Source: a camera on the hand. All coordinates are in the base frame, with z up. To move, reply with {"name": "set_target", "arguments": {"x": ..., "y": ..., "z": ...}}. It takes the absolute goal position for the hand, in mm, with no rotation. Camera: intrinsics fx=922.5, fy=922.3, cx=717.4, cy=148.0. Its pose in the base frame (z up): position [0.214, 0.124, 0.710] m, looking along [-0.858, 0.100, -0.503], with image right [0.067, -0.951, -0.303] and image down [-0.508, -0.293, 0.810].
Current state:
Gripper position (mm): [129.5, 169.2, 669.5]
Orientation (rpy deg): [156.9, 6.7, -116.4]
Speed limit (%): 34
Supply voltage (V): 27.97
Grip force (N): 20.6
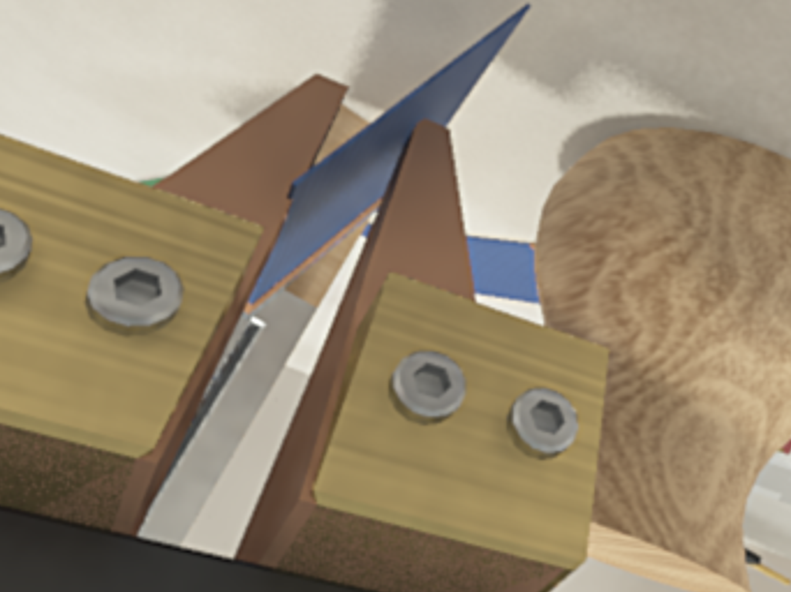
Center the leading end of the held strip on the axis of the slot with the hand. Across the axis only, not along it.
{"name": "set_target", "arguments": {"x": 130.7, "y": 170.5, "z": 696.4}}
